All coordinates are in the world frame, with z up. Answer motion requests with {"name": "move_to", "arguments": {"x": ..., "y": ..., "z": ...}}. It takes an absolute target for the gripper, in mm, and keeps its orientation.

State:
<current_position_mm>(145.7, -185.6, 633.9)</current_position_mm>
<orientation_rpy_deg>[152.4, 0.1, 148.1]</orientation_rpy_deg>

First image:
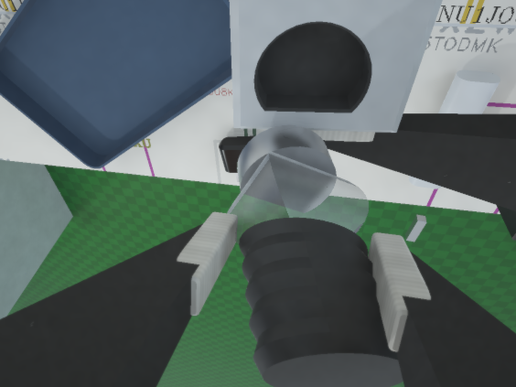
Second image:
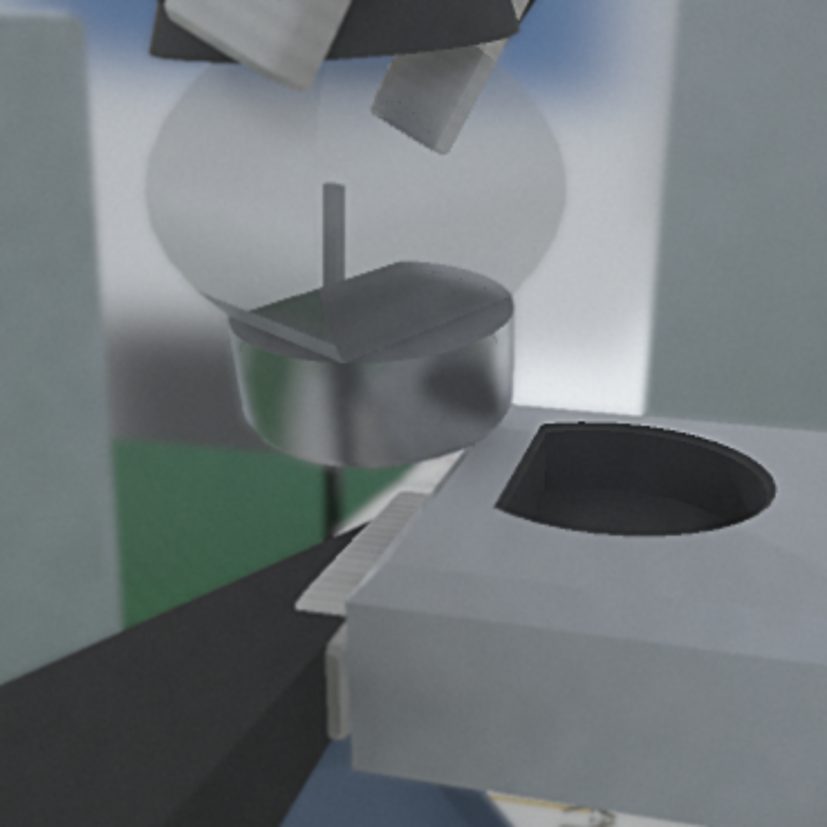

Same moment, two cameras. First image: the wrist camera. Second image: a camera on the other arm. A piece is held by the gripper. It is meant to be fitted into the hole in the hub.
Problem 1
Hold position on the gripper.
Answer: {"name": "move_to", "arguments": {"x": 145.7, "y": -185.6, "z": 633.9}}
